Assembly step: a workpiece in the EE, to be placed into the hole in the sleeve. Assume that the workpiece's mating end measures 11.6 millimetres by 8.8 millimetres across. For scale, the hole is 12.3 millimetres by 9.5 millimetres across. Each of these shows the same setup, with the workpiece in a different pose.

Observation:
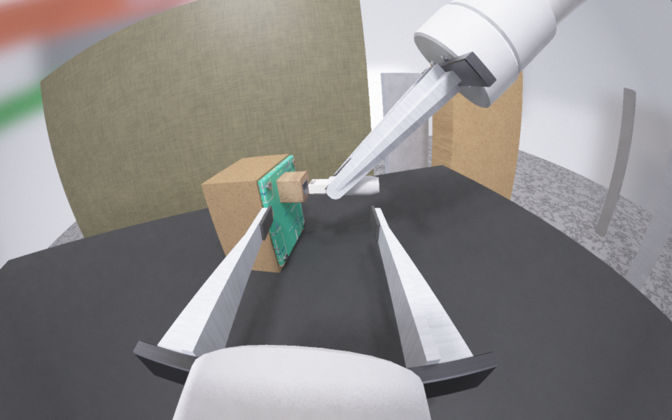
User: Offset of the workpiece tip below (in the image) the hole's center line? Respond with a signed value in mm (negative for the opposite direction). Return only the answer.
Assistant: 0.0
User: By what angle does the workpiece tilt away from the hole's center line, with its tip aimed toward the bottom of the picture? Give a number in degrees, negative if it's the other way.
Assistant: 0.0
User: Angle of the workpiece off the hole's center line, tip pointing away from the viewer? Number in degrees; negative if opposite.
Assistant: 0.0
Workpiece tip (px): [310, 186]
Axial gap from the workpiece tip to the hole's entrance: 4.0 mm

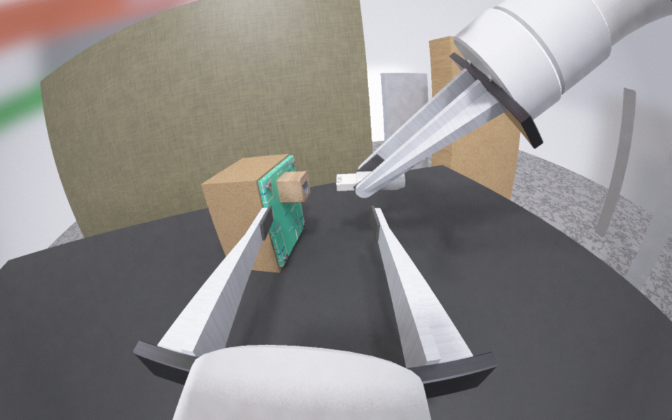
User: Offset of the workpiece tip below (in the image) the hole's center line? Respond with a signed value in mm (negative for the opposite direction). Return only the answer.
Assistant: -2.2
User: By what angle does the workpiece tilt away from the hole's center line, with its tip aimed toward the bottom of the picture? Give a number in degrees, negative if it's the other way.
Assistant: 1.8
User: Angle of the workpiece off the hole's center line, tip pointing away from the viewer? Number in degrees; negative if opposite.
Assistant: -5.2
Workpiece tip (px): [337, 182]
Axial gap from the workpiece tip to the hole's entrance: 23.5 mm

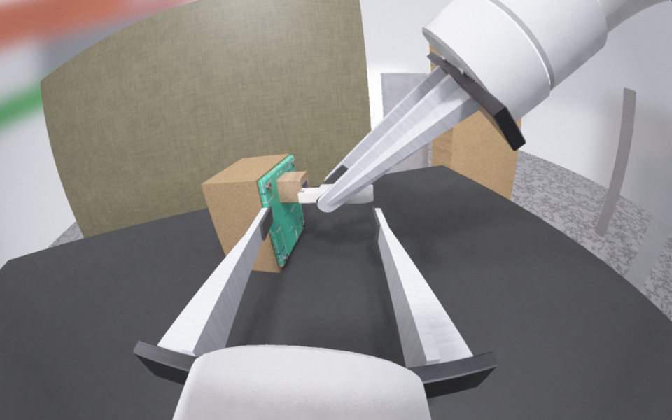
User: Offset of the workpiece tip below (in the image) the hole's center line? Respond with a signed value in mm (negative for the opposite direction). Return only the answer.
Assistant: 6.5
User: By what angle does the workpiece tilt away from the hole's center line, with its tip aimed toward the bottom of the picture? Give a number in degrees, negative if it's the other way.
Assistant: 1.2
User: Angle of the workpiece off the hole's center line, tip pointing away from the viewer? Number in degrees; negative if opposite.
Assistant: -2.8
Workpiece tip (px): [300, 195]
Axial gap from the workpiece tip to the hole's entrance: 0.5 mm

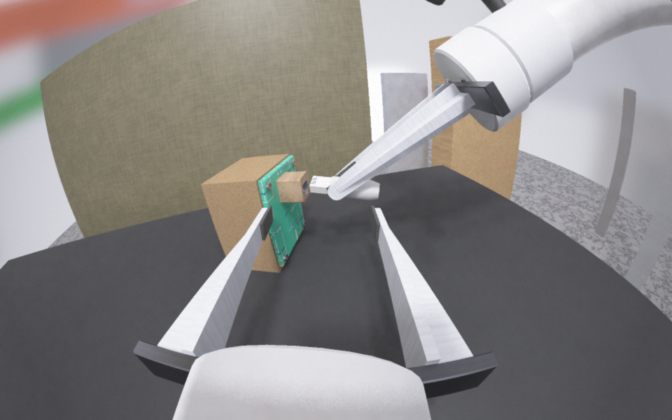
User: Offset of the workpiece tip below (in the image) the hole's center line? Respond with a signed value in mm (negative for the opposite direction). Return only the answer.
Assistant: -1.8
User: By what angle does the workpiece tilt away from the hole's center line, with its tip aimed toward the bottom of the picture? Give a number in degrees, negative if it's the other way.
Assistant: -7.1
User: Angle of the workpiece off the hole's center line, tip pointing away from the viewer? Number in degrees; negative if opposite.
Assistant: -2.3
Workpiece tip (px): [311, 184]
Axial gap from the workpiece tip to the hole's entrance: 4.4 mm

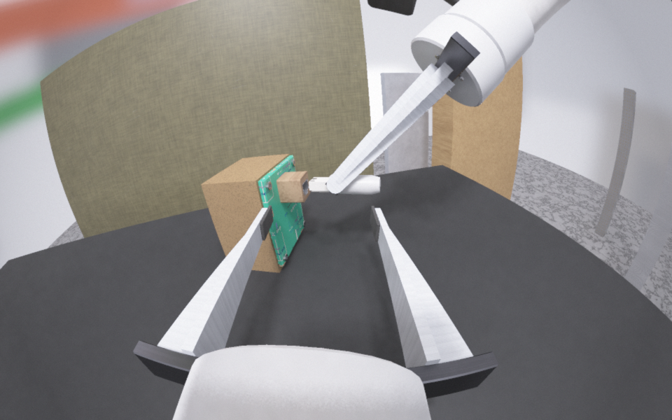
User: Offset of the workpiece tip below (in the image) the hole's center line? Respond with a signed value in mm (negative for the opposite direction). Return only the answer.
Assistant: -1.9
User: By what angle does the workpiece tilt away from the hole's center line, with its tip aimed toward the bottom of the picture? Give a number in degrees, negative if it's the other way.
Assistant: -2.0
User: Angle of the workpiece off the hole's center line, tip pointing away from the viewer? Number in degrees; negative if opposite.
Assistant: 2.8
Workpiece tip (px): [311, 183]
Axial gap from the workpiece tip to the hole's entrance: 5.0 mm

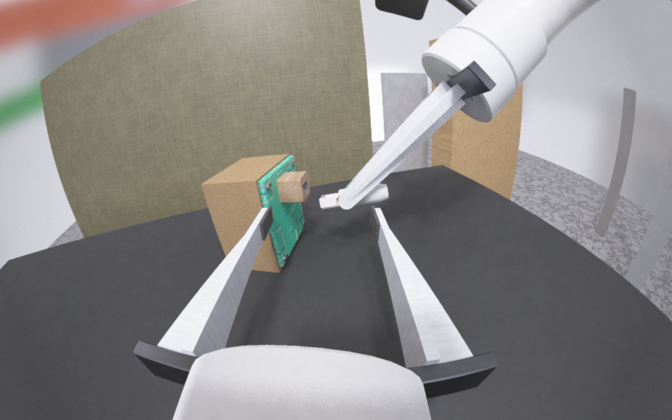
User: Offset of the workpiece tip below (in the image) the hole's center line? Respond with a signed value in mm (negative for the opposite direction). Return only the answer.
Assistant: 11.8
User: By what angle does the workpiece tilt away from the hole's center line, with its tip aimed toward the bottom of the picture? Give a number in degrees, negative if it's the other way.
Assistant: 8.2
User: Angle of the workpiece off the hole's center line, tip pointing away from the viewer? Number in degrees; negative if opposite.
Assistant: -1.5
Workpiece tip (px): [321, 201]
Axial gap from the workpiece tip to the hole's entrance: 11.0 mm

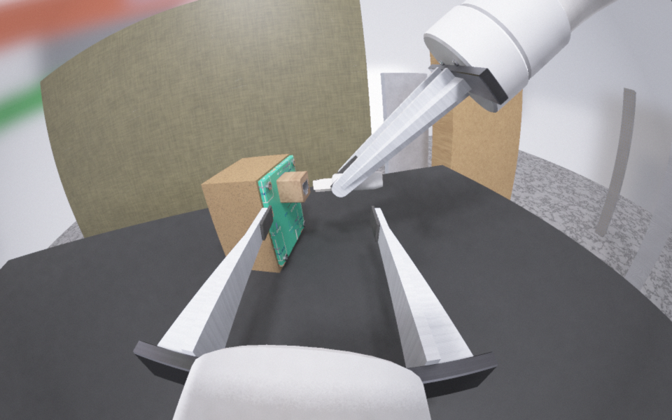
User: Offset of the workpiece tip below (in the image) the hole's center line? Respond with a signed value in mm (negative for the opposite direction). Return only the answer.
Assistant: -1.3
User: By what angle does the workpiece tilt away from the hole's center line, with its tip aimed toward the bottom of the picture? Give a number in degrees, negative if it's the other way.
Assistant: 3.0
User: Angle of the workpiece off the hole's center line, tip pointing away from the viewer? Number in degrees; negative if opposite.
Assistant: 1.4
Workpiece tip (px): [315, 184]
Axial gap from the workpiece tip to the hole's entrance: 6.9 mm

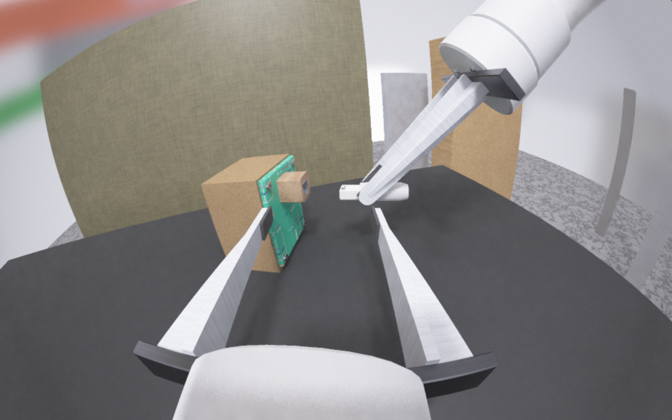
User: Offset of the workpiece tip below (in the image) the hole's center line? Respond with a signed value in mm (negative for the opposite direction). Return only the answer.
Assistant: 4.9
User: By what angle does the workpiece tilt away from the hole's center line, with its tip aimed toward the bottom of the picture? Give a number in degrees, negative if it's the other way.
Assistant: 0.0
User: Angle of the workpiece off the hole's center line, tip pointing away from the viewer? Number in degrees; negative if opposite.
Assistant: 0.0
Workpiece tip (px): [340, 192]
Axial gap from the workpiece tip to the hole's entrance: 25.9 mm
